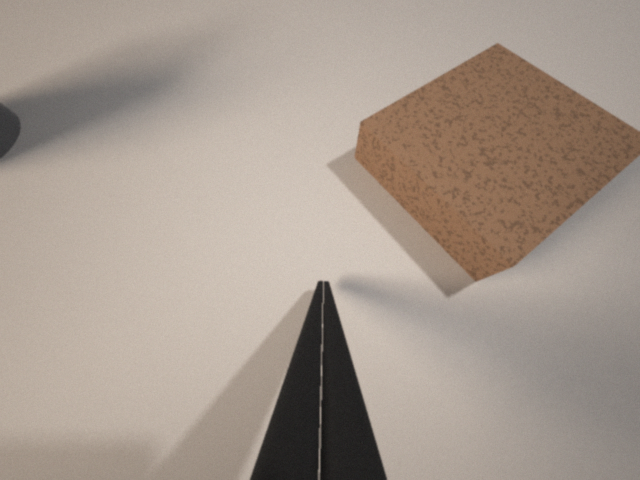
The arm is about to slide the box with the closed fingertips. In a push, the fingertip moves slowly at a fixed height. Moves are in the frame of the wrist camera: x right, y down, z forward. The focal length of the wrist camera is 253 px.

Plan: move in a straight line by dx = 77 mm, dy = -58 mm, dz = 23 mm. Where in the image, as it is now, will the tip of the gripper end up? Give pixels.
(469, 167)

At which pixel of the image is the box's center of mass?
(487, 150)

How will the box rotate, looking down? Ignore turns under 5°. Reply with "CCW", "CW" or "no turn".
no turn

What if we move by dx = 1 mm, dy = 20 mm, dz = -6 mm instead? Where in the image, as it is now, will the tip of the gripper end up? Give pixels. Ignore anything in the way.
(326, 337)

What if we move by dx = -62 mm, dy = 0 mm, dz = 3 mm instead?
(182, 284)
